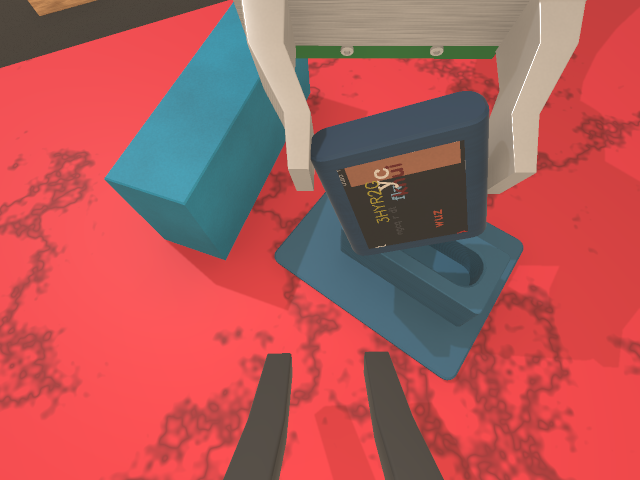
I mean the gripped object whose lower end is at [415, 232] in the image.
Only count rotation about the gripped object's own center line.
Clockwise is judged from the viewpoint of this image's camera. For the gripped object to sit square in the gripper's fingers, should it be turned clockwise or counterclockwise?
clockwise
